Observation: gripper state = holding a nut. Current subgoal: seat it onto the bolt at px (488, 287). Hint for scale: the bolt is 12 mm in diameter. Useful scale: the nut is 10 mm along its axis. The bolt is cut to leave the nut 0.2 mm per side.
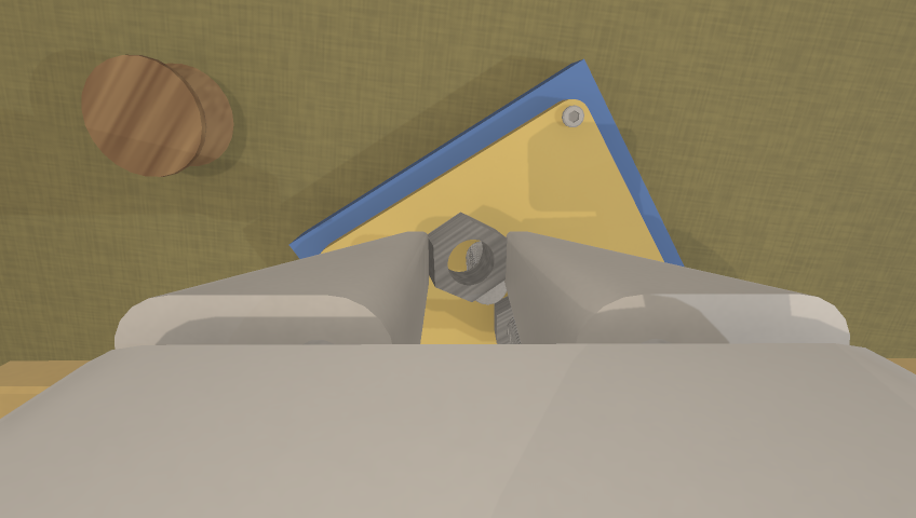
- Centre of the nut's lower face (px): (461, 250)
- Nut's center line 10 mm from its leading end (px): (471, 262)
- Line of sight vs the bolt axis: 24 degrees
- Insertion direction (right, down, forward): [-0.01, -0.31, 0.95]
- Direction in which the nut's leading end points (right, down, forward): [-0.24, -0.29, 0.93]
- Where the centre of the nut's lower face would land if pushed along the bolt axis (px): (461, 245)
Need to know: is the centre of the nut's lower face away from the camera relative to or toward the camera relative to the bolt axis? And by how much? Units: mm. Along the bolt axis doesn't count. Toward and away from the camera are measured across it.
Toward, 14.0 mm
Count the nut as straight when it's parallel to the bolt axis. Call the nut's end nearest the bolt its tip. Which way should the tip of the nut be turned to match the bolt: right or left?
Right
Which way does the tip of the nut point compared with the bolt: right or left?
Left
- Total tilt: 14 degrees
